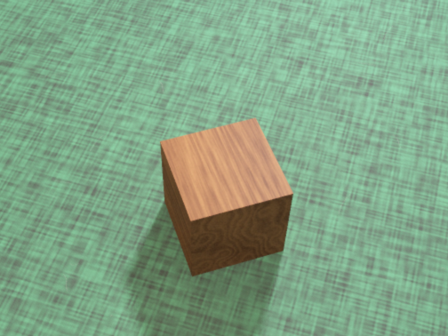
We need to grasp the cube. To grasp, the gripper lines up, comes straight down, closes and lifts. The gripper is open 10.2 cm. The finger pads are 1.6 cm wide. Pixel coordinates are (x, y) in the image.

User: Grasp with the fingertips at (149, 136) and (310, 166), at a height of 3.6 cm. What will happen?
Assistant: It slips out as the fingers close.
